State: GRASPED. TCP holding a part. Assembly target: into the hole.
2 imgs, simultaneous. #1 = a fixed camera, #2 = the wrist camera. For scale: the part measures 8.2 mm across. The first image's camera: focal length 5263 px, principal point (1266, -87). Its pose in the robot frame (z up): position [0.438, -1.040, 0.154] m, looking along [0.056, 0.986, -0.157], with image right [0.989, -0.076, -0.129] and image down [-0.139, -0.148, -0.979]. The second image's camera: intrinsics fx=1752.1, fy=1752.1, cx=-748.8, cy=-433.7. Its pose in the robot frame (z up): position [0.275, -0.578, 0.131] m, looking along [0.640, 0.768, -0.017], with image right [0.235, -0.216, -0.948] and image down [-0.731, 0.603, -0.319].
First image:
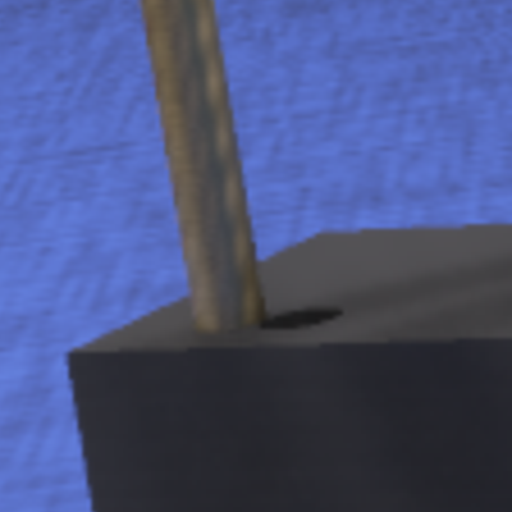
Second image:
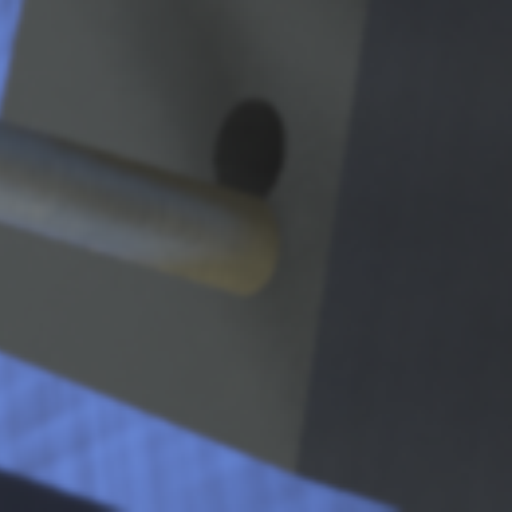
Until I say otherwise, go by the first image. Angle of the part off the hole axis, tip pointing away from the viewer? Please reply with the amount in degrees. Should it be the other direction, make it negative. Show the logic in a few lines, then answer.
If it were straight, the part would be seen about 78° from end-on
It's seen about 80° from end-on
Its tail end leans 80 - 78 = 2° away from the viewer, so its tip points toward the viewer
Final answer: -2
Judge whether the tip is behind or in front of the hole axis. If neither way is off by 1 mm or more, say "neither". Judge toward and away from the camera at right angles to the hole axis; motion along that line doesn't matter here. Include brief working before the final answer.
The first image: tip at (231, 323), hole at (301, 318)
The second image: tip at (247, 244), hole at (248, 151)
Let g be the gap along the axis, d the offset away from the first image's camera, and s the offset to the right in the first image
s ≈ -7.8 mm
In the first image it looks 0.8 mm out along the axis: 0.98 g + 0.21 d = 0.8
In the second image it looks 7.5 mm across the axis (down is positive): 0.65 d - 0.76 s = 7.5
Solving: g = 0.3 mm, d = 2.4 mm
Final answer: behind
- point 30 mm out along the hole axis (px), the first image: (259, 61)
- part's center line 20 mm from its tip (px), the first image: (202, 152)
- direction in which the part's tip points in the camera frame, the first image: [0.14, 0.98, 0.12]
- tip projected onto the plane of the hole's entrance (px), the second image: (250, 246)
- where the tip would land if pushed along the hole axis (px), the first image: (231, 326)
